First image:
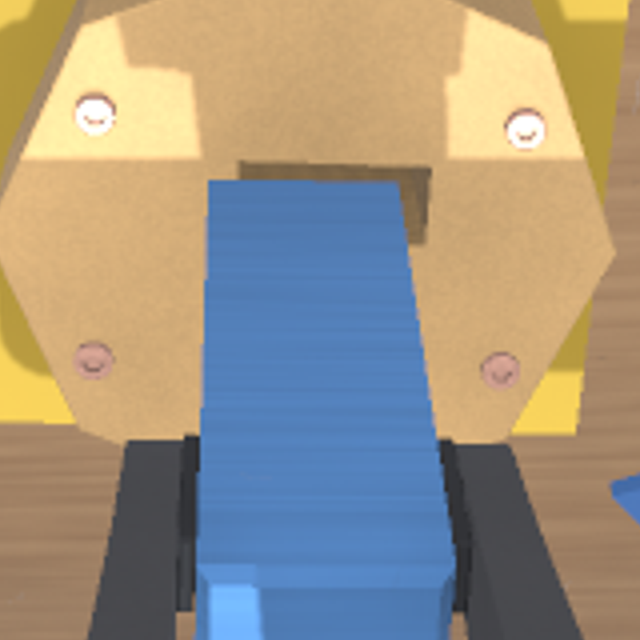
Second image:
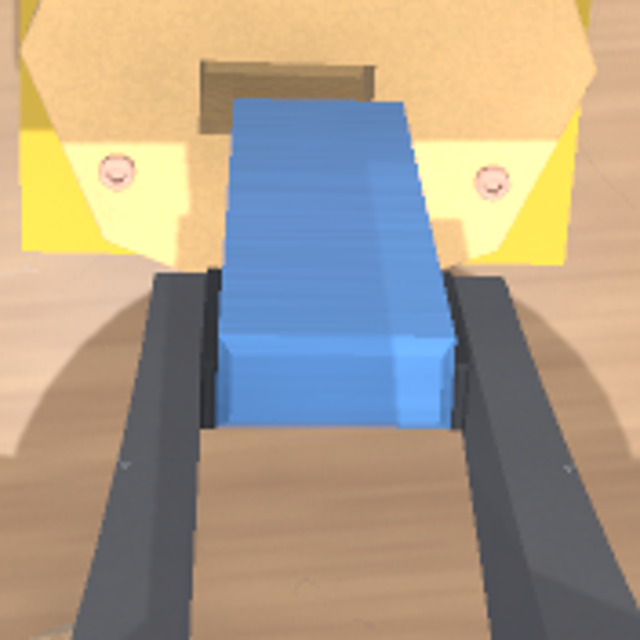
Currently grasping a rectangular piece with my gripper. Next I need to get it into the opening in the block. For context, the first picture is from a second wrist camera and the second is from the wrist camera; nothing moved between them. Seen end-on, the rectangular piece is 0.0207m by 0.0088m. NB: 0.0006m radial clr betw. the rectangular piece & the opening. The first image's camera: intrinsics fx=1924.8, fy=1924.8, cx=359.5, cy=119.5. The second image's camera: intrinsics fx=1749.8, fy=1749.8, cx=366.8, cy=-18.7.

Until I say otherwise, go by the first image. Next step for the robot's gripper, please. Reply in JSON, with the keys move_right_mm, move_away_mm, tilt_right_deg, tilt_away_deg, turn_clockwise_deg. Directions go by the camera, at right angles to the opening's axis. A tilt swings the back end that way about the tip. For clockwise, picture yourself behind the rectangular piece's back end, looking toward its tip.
{"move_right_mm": 3.6, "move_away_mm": 2.1, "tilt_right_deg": 0, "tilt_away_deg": -3, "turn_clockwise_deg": 1}
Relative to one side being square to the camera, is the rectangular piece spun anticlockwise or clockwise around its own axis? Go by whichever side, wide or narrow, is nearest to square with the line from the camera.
Clockwise
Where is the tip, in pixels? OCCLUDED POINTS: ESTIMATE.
(301, 210)
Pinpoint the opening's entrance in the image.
(332, 203)
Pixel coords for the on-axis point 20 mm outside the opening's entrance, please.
(341, 287)
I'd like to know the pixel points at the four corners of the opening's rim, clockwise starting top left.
(238, 160), (431, 167), (425, 245), (235, 240)
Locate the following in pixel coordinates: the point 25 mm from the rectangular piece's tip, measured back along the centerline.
(308, 335)
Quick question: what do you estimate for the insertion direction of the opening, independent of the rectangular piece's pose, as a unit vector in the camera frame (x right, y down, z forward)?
[-0.05, -0.40, 0.92]
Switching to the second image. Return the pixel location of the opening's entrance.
(286, 100)
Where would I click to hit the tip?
(317, 130)
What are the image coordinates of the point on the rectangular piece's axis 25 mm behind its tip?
(323, 208)
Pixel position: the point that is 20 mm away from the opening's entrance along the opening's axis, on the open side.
(288, 165)
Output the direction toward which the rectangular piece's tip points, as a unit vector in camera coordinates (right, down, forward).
[-0.05, -0.26, 0.97]
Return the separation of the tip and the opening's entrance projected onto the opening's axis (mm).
5.5
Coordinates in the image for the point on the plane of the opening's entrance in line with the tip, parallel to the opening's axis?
(316, 113)
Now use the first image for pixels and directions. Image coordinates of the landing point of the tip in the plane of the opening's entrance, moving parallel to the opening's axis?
(300, 189)
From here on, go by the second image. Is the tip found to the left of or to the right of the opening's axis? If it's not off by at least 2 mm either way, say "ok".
Right
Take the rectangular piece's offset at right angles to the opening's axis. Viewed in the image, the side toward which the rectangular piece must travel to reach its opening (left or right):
Left
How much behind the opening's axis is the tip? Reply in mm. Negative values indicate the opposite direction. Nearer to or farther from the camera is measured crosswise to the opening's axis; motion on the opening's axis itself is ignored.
2.0
